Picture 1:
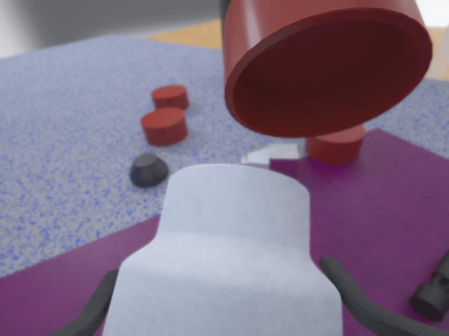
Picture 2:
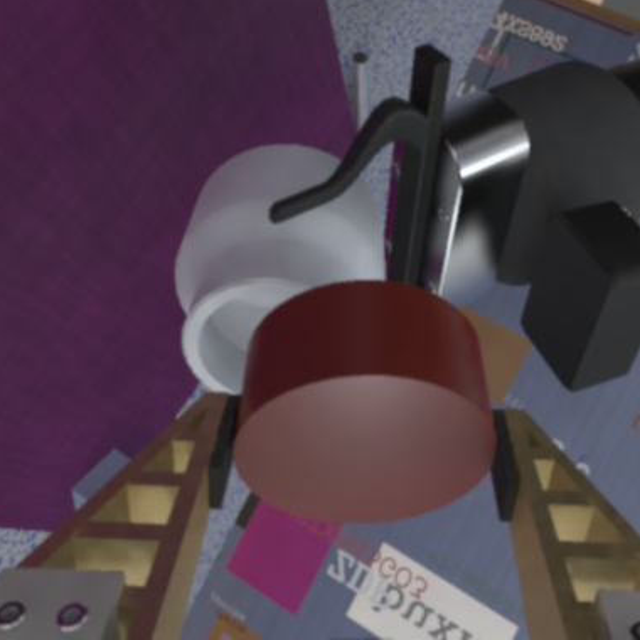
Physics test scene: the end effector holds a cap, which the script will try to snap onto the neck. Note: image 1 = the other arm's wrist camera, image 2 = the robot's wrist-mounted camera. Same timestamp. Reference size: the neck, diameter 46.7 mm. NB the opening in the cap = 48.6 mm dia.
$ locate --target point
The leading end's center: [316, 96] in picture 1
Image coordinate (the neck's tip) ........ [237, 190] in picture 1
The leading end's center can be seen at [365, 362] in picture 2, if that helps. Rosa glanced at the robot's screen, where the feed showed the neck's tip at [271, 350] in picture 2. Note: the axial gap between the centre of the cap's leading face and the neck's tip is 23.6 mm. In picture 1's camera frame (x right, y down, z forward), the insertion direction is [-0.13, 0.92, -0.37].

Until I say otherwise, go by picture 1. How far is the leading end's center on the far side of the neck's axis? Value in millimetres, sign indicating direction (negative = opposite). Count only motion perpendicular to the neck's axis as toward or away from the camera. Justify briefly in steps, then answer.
Picture 1: leading end at [316, 96], neck at [237, 190]
Picture 2: leading end at [365, 362], neck at [271, 350]
Let g be the gap along the axis, d the offset away from picture 1's camera, and s the offset to the right in picture 1
s ≈ 22.4 mm
In picture 1 it looks 29.5 mm out along the axis: 0.96 g - 0.29 d + 0.04 s = 29.5
In picture 2 it looks 21.3 mm across the axis (right is positive): -1.0 d + 0.03 s = 21.3
Solving: g = 23.6 mm, d = -20.6 mm
So: -20.6
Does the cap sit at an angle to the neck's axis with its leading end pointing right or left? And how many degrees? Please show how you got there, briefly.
Leading end at [316, 96]
20 mm back along its center line: [308, 43]
If it were straight, that would be at [315, 45]
The difference has a component of 8.2 px left
At about 3.31 px/mm, that's 8.2 / 3.31 = 2.5 mm
Its back end leans asin(2.5 / 20) = 7° that way, so its leading end points right
So: Right, 7°
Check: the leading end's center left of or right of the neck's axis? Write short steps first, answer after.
Leading end at [316, 96], neck at [237, 190]
Gap along the axis ≈ 23.6 mm
Pushed straight on, it lands at [317, 171]
Its miss has a component of 76.6 px right
Scale that way ≈ 3.42 px/mm
Offset = 76.6 / 3.42 = 22.4 mm
So: Right
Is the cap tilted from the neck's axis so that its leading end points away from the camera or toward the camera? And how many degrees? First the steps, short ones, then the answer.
Leading end at [316, 96]
20 mm back along its center line: [308, 43]
If it were straight, that would be at [315, 45]
The difference has a component of 2.3 px toward the camera
At about 2.7 px/mm, that's 2.3 / 2.7 = 0.9 mm
Its back end leans asin(0.9 / 20) = 3° that way, so its leading end points away from the camera
So: Away, 3°
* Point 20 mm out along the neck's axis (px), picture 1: [243, 139]
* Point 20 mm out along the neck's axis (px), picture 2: [262, 405]
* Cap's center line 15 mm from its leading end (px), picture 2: [366, 417]
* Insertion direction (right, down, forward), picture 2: [-0.05, -0.56, 0.83]
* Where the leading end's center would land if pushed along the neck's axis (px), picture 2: [365, 298]
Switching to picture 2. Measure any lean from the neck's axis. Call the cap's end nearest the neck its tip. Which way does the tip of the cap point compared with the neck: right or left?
Left
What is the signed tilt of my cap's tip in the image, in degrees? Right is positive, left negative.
-2°
